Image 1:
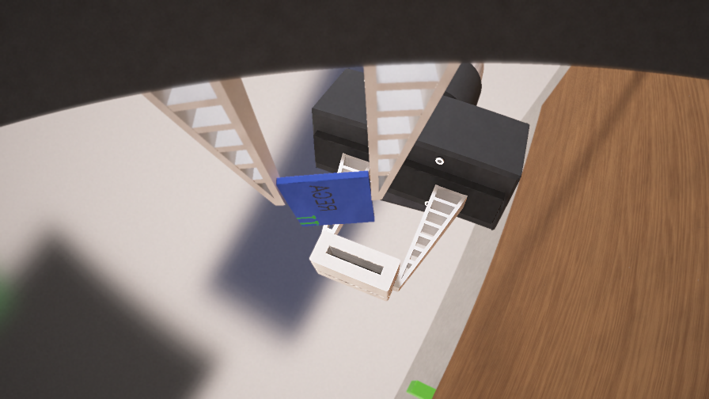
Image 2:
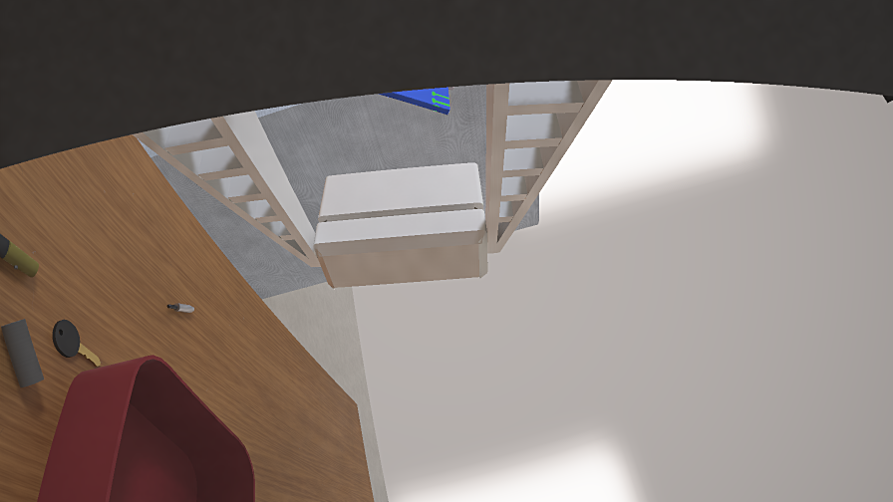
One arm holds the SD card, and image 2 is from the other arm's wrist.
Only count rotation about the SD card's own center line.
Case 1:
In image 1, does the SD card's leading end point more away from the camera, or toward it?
Away
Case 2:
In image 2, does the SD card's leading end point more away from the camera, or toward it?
Toward
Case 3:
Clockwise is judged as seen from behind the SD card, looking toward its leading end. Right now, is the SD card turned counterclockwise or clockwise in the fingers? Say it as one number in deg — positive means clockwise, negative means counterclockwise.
0
